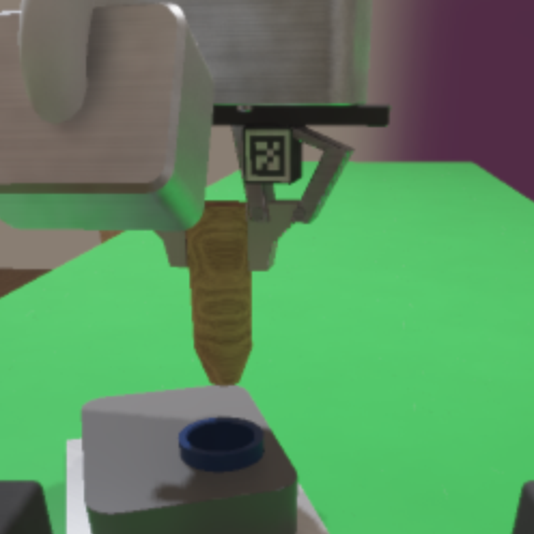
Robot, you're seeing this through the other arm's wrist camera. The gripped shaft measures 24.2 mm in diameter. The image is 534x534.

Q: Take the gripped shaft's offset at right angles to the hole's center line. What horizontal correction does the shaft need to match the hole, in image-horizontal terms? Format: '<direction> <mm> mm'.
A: left 2.7 mm
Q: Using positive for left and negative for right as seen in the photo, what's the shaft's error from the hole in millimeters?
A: -2.7 mm
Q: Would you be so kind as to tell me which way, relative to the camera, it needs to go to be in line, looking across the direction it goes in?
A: Toward the camera
